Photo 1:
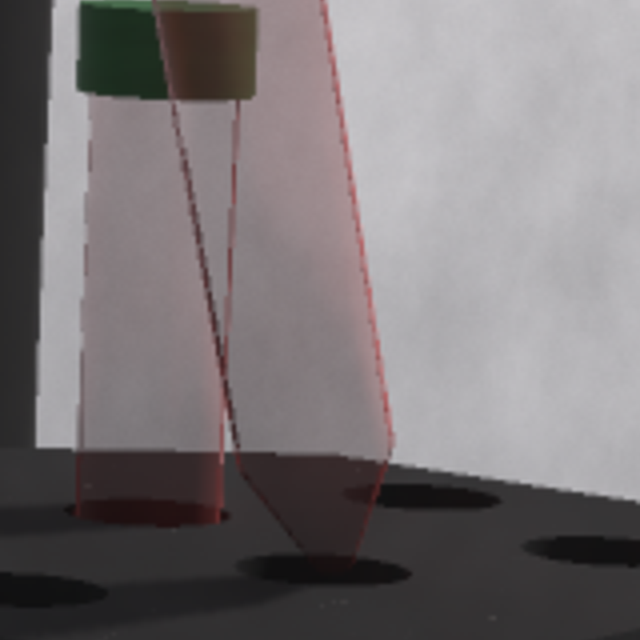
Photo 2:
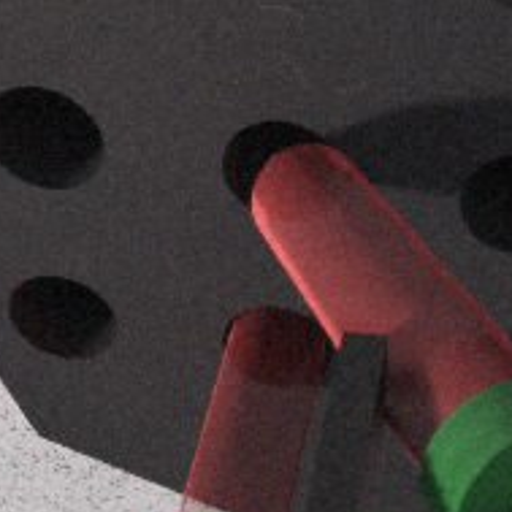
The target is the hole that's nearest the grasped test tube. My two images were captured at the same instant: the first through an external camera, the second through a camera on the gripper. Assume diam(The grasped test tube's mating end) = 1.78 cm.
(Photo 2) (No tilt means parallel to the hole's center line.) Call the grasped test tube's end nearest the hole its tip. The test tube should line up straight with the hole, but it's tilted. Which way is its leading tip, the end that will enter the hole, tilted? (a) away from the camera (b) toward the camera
a
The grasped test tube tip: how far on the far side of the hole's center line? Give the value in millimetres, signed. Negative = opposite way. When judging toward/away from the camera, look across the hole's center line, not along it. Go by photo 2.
-2.4
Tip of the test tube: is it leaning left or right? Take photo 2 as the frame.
Left.
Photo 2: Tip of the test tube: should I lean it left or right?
Right.
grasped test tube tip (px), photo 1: (334, 563)
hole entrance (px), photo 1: (322, 569)
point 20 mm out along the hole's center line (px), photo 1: (331, 395)
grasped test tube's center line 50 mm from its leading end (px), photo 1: (271, 192)
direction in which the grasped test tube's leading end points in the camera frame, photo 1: [0.17, 0.74, 0.65]
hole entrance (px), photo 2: (282, 172)
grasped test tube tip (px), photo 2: (281, 165)
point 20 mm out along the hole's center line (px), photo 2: (261, 247)
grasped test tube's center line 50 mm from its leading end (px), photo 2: (374, 285)
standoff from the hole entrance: 1.2 mm
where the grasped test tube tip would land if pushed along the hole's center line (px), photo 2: (283, 160)
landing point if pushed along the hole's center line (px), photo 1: (333, 573)
